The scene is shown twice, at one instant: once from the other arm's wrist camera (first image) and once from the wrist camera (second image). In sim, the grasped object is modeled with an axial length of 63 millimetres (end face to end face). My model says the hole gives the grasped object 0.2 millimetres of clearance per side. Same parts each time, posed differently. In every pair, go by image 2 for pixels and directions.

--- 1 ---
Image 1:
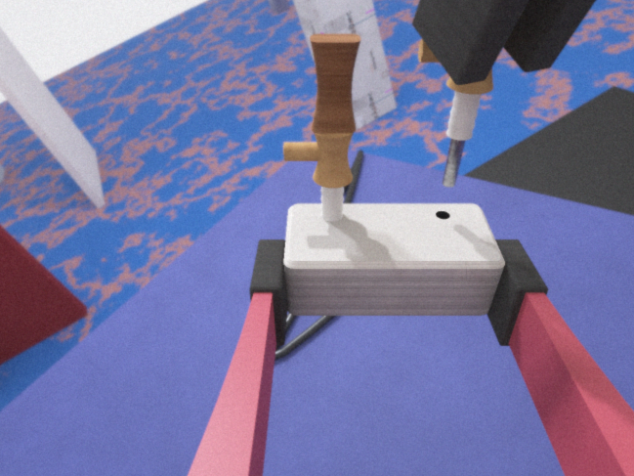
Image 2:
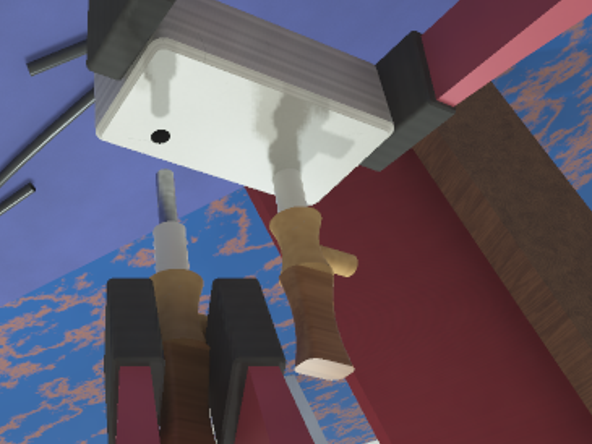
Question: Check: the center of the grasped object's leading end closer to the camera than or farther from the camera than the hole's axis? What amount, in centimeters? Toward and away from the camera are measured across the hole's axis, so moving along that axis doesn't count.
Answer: farther, 0.02 cm
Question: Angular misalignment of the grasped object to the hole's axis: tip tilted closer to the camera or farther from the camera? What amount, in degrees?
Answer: 0°
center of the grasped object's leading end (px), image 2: [164, 174]
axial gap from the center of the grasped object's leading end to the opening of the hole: 1.05 cm

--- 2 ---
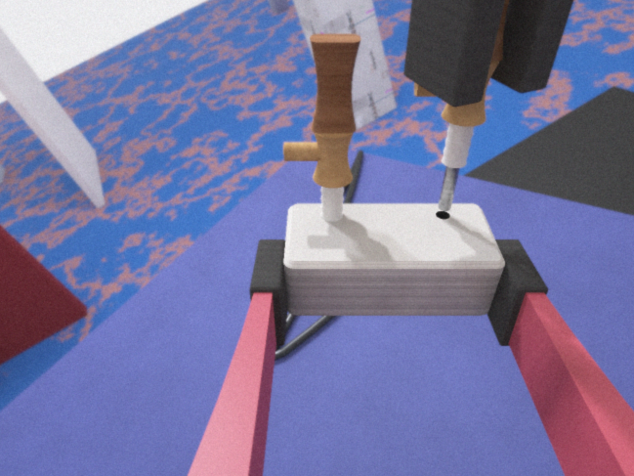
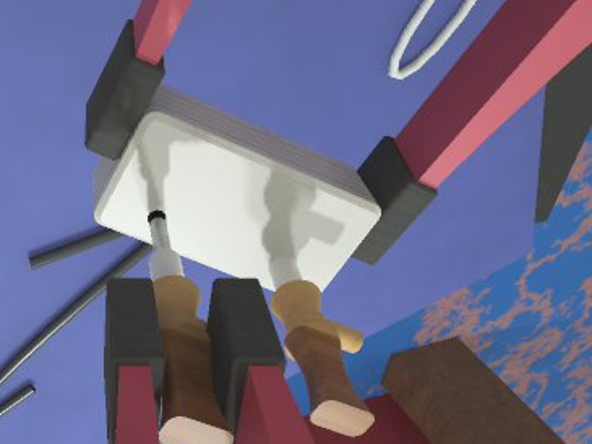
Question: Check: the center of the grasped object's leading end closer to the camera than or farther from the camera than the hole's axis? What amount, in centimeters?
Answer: 0.00 cm
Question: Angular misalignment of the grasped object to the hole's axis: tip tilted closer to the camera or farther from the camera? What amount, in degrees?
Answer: 0°
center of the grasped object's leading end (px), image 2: [157, 224]
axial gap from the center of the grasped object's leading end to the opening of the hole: 0.26 cm

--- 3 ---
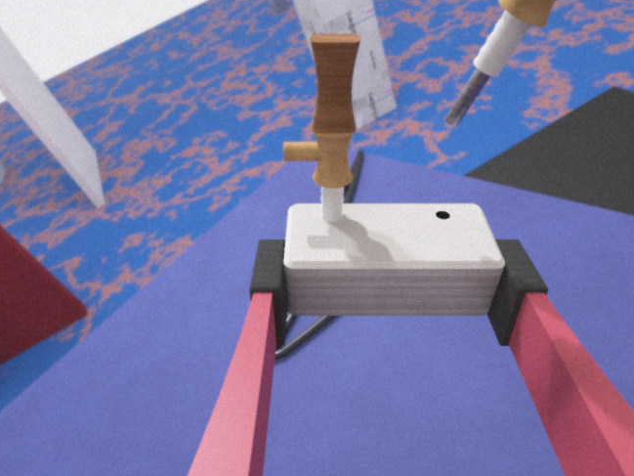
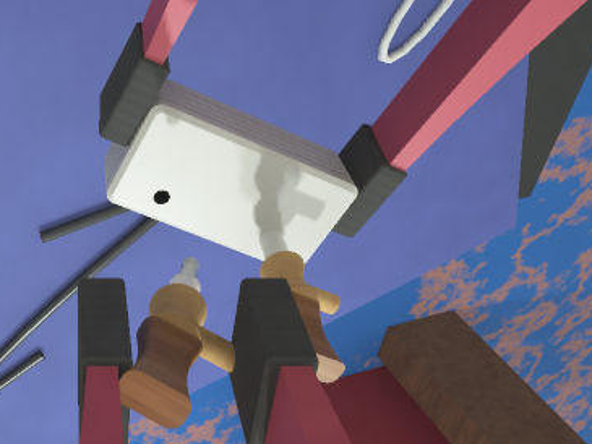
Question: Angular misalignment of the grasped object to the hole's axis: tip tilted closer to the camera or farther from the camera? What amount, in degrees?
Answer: farther, 19°
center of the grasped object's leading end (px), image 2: [190, 264]
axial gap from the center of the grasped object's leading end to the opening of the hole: 2.94 cm

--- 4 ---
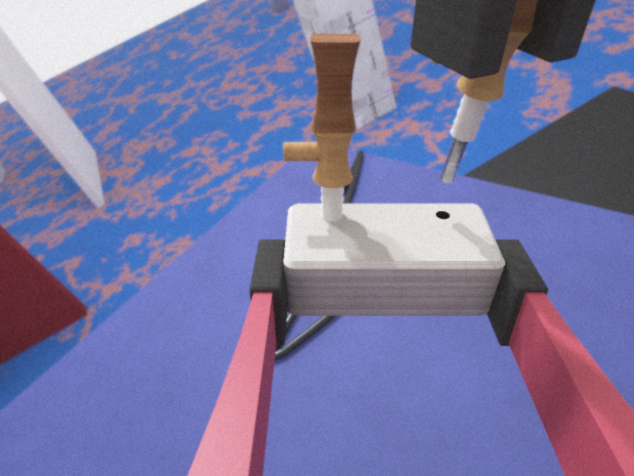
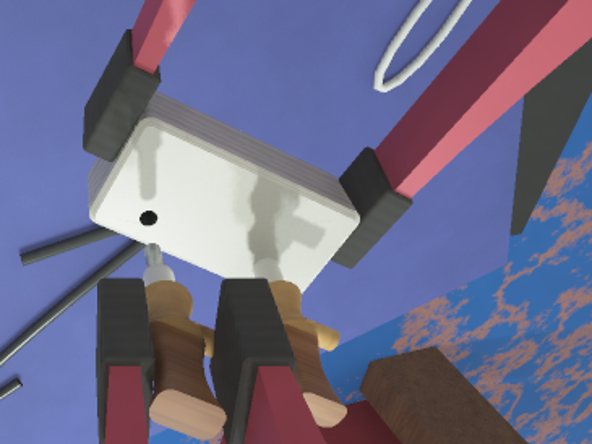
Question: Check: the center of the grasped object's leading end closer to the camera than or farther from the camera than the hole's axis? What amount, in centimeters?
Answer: farther, 0.15 cm
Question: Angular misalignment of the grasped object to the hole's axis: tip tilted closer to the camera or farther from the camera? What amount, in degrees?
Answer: farther, 10°
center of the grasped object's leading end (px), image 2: [152, 250]
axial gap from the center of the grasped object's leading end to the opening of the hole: 1.11 cm

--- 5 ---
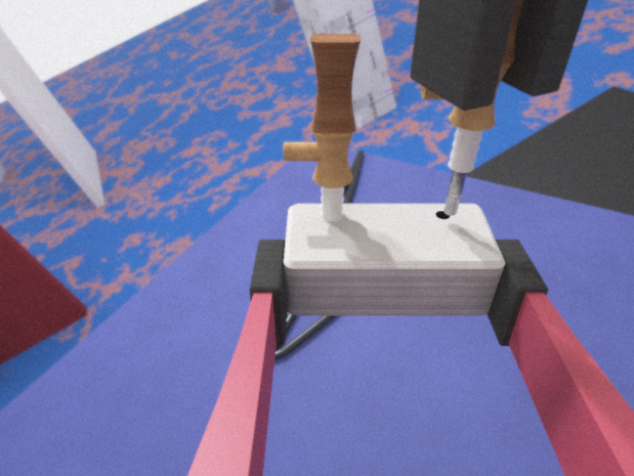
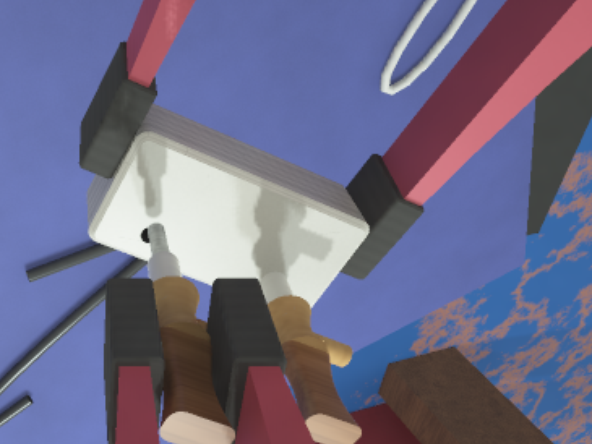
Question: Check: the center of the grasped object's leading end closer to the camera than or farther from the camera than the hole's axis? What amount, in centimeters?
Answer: closer, 0.33 cm
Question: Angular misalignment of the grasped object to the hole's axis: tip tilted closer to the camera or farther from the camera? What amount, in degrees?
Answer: farther, 1°
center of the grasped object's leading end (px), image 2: [155, 229]
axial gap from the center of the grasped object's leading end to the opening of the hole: 0.37 cm

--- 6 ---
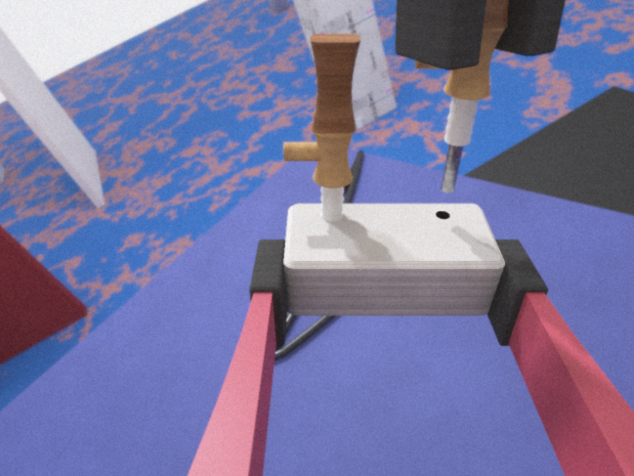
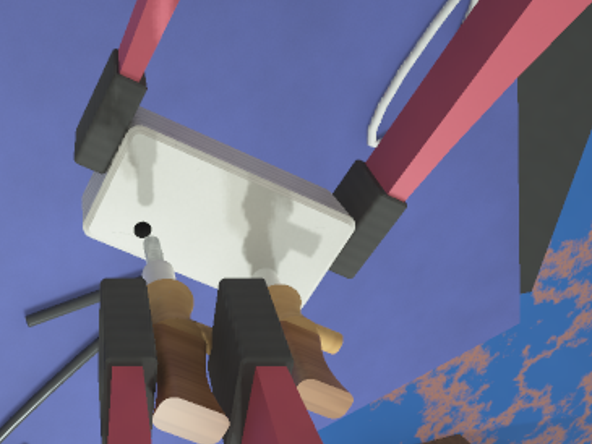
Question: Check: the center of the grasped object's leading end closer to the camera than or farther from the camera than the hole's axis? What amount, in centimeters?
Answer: closer, 0.06 cm
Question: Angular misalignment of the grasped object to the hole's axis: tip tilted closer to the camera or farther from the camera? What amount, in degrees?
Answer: closer, 1°
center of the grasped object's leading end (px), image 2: [151, 243]
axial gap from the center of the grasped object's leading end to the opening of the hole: 0.95 cm
